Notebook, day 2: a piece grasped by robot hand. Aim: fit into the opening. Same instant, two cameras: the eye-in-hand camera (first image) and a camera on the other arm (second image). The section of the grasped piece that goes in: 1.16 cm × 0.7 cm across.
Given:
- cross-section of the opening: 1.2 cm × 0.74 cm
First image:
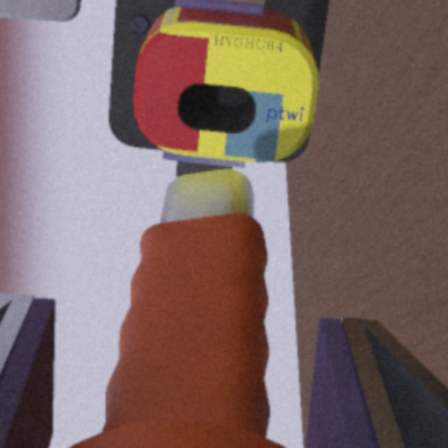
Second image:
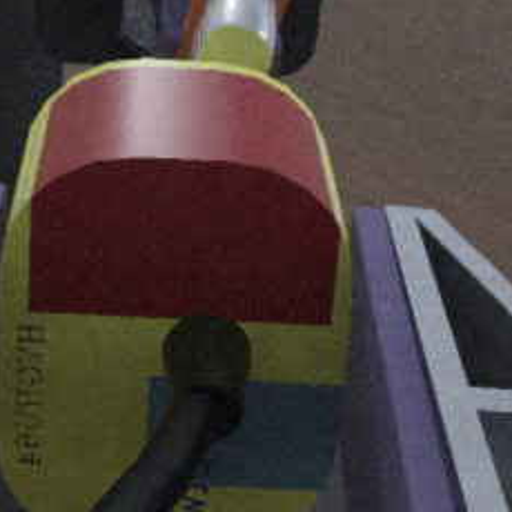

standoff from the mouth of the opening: 2.74 cm
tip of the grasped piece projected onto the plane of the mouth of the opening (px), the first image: (215, 126)
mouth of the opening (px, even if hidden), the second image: (201, 222)
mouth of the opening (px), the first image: (216, 108)
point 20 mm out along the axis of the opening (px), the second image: (197, 109)
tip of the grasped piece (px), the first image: (209, 194)
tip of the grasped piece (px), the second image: (227, 79)
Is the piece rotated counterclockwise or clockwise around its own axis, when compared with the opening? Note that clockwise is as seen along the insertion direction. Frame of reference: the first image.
counterclockwise
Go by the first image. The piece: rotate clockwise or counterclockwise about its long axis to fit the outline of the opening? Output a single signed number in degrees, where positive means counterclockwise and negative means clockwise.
-16.0
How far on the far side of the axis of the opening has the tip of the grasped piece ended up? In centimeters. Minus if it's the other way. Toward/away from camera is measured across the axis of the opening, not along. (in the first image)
0.30
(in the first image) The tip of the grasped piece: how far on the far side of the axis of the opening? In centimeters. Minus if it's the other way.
0.30
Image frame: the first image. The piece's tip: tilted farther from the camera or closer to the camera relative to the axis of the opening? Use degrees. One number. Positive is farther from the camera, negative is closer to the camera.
-4.8
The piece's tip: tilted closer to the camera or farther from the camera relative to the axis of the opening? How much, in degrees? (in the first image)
4.8° closer
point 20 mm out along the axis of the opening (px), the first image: (212, 153)
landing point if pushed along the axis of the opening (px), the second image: (241, 226)
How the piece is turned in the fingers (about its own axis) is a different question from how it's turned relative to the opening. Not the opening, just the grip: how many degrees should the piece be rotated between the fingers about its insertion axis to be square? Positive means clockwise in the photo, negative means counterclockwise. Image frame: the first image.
14.3°
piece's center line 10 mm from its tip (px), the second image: (231, 39)
